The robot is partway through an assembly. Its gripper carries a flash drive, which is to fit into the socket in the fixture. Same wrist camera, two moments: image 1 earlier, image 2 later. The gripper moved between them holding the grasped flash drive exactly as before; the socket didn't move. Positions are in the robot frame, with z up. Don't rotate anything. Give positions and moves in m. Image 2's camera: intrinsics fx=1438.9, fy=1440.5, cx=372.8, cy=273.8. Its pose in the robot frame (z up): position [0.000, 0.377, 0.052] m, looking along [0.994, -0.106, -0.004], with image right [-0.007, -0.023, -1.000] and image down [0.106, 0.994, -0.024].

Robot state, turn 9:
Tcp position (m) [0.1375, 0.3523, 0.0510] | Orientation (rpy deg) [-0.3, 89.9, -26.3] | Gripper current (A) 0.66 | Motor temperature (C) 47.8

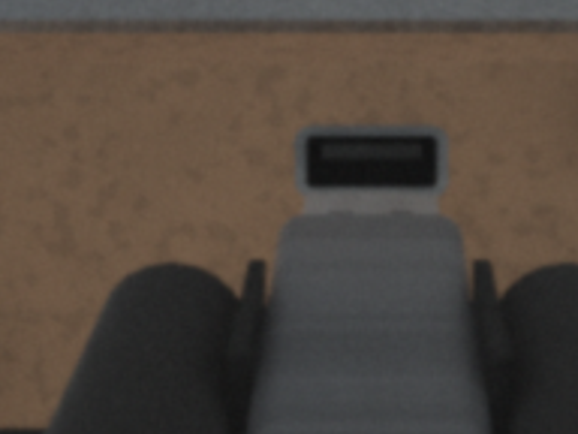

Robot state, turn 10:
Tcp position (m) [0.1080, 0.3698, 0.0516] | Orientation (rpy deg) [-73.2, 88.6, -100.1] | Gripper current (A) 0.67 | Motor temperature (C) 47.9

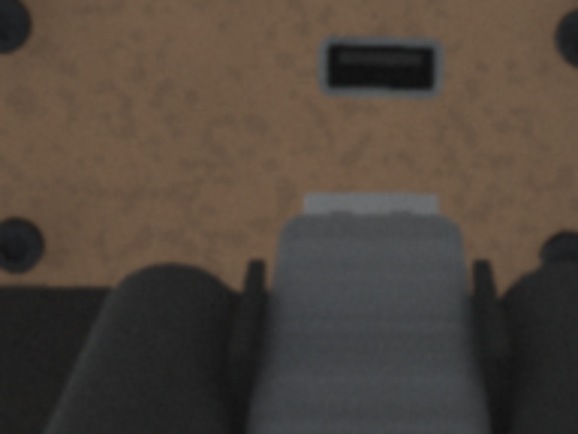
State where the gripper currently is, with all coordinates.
[0.1080, 0.3698, 0.0516]
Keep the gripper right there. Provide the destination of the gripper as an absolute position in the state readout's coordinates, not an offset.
[0.1080, 0.3698, 0.0516]
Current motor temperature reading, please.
47.9 C
